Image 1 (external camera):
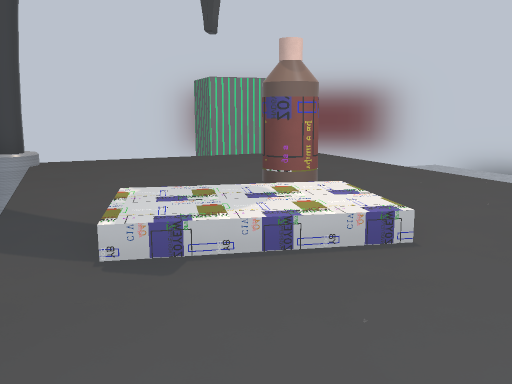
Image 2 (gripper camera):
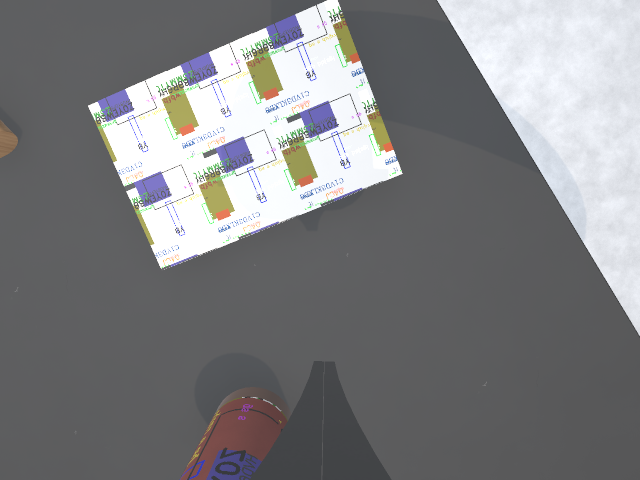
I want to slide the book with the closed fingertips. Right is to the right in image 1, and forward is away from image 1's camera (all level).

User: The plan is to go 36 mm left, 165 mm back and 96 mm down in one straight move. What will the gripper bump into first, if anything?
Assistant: Nothing
